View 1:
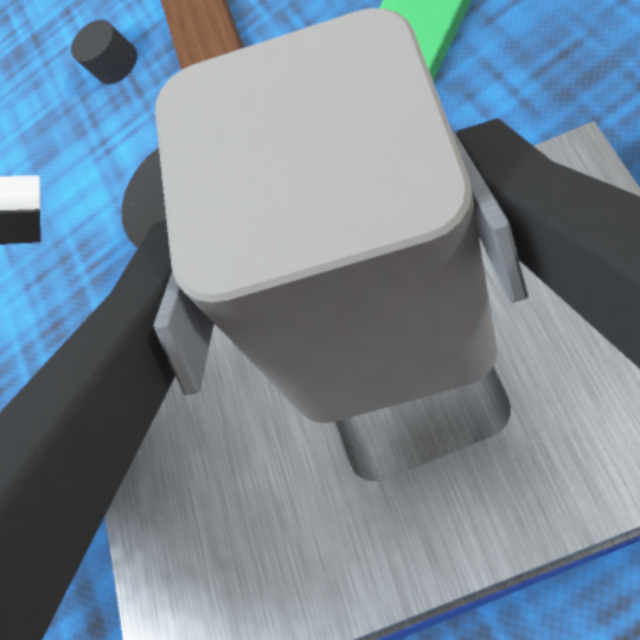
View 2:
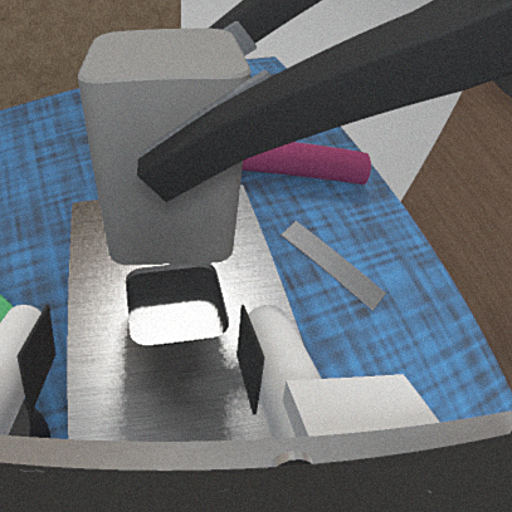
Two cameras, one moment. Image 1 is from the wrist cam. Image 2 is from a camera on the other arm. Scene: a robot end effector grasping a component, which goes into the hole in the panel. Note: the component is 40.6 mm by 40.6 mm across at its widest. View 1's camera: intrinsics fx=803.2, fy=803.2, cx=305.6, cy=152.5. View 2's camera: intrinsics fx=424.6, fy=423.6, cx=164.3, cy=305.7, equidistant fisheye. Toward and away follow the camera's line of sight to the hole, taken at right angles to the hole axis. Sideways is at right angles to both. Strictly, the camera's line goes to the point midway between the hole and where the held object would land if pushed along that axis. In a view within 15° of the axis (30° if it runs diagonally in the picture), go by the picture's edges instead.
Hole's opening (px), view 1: (406, 376)
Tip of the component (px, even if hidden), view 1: (376, 306)
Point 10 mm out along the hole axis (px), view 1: (400, 363)
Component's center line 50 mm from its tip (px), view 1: (318, 184)
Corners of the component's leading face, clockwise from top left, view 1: (269, 249), (442, 197), (502, 372), (302, 427)
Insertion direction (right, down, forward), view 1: [0.25, 0.53, 0.81]
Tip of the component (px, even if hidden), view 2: (170, 222)
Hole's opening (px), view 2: (175, 299)
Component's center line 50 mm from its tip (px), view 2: (165, 90)
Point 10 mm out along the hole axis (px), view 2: (175, 284)
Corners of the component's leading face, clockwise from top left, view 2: (118, 190), (220, 187), (232, 262), (110, 266)
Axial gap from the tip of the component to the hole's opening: 43 mm
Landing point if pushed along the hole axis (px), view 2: (173, 298)
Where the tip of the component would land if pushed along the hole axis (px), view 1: (407, 371)
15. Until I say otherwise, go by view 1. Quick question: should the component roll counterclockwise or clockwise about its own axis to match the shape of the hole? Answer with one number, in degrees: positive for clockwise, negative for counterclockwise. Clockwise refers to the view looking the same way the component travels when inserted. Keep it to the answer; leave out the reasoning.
-6.6
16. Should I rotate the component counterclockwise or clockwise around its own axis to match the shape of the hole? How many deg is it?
Counterclockwise, 6.6°
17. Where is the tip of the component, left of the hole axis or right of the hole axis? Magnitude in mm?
Right, 1 mm
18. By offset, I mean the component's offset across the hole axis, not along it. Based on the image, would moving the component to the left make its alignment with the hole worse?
No
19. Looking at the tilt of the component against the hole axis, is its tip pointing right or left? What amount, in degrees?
0.0°
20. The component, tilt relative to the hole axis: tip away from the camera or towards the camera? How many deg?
0.0°
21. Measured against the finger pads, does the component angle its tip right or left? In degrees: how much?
0.0°
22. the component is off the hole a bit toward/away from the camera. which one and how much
away, 1 mm
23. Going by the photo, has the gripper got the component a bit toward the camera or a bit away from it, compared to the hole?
A bit away from the camera, 1 mm.
